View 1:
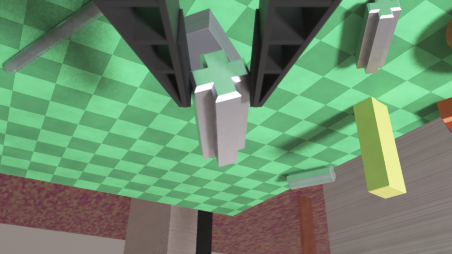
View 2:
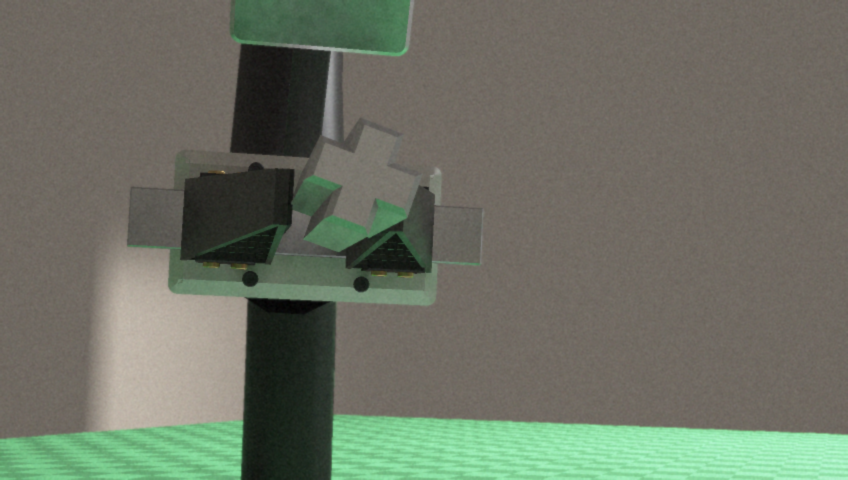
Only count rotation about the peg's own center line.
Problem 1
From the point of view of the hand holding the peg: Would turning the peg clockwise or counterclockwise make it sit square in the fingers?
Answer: clockwise
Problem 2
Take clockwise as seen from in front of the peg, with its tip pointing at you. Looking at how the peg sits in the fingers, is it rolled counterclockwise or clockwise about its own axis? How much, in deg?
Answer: 16.9° clockwise
